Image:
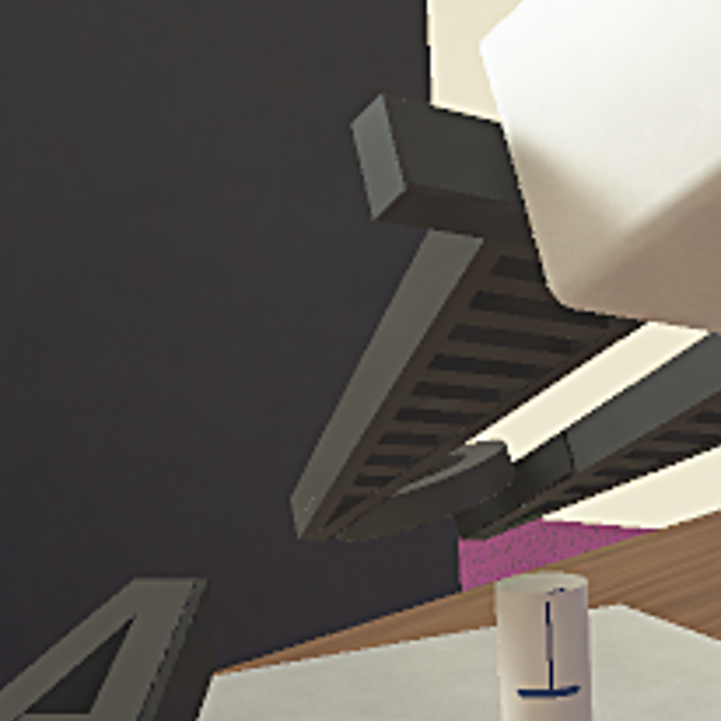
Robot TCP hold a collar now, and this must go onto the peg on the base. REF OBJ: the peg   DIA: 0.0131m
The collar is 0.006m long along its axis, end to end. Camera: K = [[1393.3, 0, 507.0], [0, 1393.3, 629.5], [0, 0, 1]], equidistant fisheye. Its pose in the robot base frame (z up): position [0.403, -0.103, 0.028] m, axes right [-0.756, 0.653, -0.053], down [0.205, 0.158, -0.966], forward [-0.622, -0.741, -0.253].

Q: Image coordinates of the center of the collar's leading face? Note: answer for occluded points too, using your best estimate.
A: [426, 506]
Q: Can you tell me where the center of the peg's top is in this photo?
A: [540, 582]
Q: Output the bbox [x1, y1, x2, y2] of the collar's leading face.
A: [336, 472, 517, 542]
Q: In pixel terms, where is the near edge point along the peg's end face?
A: [543, 593]
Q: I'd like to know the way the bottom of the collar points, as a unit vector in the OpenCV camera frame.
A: [0.31, 0.91, 0.27]
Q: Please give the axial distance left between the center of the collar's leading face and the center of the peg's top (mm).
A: 8
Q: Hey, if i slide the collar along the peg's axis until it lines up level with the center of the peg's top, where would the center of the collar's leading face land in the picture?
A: [429, 556]
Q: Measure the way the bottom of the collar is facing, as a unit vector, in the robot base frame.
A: [-0.22, 0.15, -0.96]
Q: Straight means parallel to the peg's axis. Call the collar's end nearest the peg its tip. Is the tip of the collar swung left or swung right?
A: It's swung right.
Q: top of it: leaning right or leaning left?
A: left
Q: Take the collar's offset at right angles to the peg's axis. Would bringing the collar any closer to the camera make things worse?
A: No
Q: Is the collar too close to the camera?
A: No.
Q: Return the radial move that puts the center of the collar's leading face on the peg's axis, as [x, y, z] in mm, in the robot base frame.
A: [2.3, 28.5, 0.0]
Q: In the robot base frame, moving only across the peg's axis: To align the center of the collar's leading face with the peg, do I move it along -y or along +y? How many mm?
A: 28 mm +y
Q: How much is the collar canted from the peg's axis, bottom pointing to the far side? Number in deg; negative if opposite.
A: +2
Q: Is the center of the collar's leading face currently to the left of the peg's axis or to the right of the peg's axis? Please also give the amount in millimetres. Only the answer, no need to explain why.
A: 16 mm left
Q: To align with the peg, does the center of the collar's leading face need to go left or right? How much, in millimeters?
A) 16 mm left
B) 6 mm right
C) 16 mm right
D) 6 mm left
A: C
